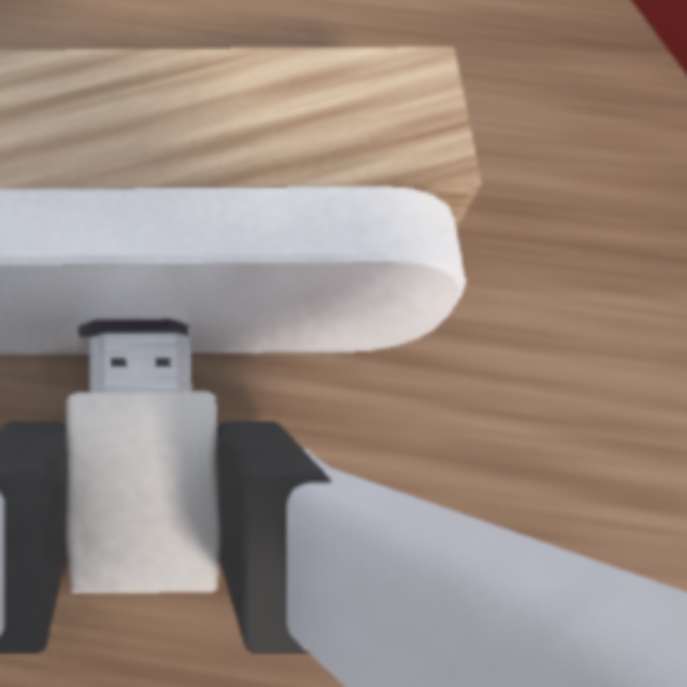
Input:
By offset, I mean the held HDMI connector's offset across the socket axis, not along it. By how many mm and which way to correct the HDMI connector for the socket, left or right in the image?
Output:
1.0 mm left
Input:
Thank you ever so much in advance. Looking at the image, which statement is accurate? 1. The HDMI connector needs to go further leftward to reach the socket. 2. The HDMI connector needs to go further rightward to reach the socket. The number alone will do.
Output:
1
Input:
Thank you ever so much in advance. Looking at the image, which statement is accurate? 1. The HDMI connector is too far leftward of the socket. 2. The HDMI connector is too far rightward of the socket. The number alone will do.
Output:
2
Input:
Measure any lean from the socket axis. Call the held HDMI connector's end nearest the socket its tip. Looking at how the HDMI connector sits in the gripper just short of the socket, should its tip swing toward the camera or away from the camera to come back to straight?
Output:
Its tip should swing 8° away from the camera.
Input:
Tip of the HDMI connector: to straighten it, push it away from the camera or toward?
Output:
Away
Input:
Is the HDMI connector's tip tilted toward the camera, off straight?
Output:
Yes.
